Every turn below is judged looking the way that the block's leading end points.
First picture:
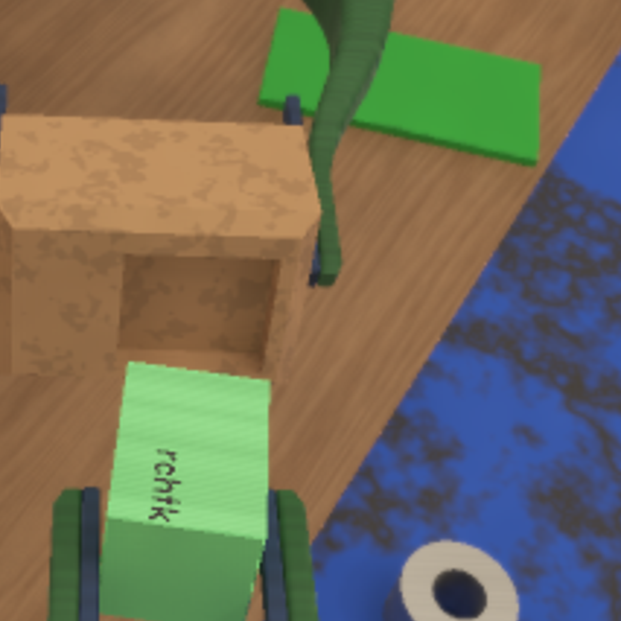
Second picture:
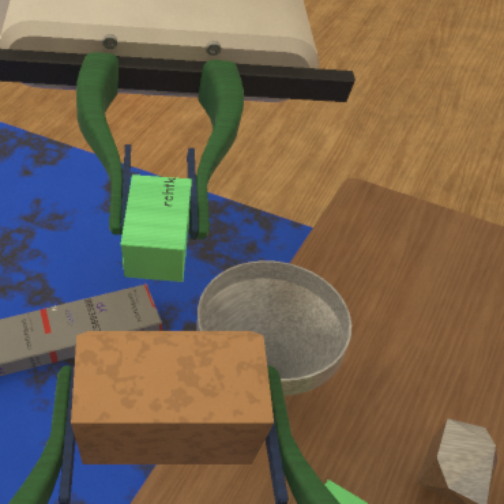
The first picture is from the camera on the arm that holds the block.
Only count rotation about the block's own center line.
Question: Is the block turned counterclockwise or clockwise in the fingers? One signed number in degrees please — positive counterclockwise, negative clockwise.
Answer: -5
